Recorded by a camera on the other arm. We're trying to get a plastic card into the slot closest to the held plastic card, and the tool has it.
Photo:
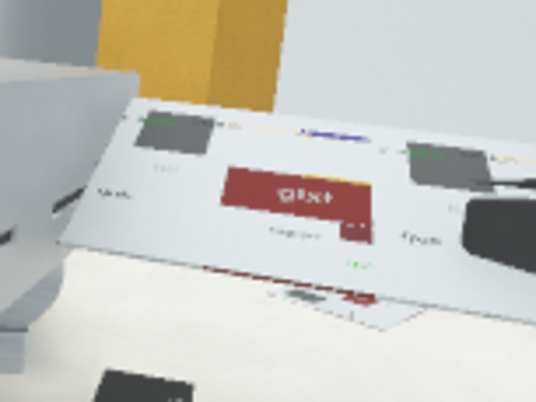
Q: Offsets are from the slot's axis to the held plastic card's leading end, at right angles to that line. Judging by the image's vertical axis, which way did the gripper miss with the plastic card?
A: Up
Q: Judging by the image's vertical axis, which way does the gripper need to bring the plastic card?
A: Down
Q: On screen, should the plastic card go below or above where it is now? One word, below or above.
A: below
